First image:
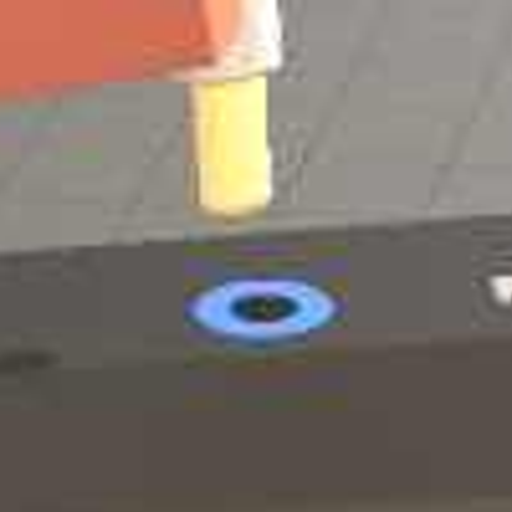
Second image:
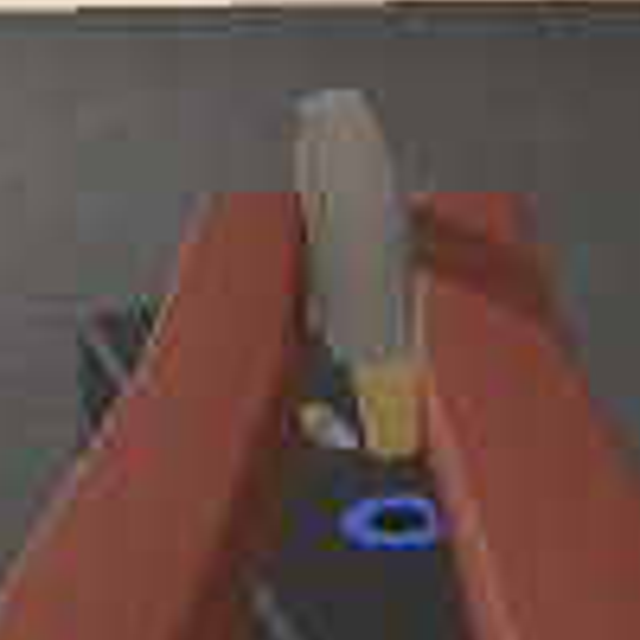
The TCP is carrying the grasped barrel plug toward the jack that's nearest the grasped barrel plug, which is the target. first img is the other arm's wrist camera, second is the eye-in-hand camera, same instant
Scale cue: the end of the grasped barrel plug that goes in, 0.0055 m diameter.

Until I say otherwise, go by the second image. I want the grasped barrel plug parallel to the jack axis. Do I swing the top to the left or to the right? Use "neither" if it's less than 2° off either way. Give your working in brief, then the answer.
Tip at (398, 448)
30 mm back along its center line: (340, 149)
If it were straight, that would be at (391, 132)
The difference has a component of 50.5 px to the left
At about 11.31 px/mm, that's 50.5 / 11.31 = 4.5 mm
Its top leans asin(4.5 / 30) = 9° that way, so its tip points to the right
Final answer: Right

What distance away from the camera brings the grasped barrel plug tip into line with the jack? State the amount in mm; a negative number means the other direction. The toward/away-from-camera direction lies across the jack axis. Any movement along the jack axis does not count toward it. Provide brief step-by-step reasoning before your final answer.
The second image: tip at (398, 448), jack at (398, 520)
The first image: tip at (236, 210), jack at (263, 308)
Let g be the gap along the axis, d the offset away from the second image's camera, and s the offset to the right in the second image
s ≈ 0.1 mm
In the second image it looks 6.5 mm out along the axis: 0.91 g + 0.42 d = 6.5
In the first image it looks -2.3 mm across the axis (right is positive): 0.98 d - 0.2 s = -2.3
Solving: g = 8.2 mm, d = -2.3 mm
Final answer: 2.3

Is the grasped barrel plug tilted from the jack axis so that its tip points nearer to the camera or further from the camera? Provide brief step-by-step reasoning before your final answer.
If it were straight, the grasped barrel plug would be seen about 67° from end-on
It's seen about 61° from end-on
Its top leans 67 - 61 = 6° nearer to the camera, so its tip points further from the camera
Final answer: Further

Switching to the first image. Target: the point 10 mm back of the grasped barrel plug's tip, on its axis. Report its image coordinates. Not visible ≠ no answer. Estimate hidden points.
(227, 81)

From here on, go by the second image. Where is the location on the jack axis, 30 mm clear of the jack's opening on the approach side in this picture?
(392, 213)

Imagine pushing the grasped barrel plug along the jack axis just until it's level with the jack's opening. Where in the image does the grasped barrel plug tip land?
(400, 530)

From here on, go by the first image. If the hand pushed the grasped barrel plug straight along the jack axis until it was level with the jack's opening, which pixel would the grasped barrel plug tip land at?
(235, 307)

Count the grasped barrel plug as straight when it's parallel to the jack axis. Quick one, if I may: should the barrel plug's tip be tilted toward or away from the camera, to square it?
Away
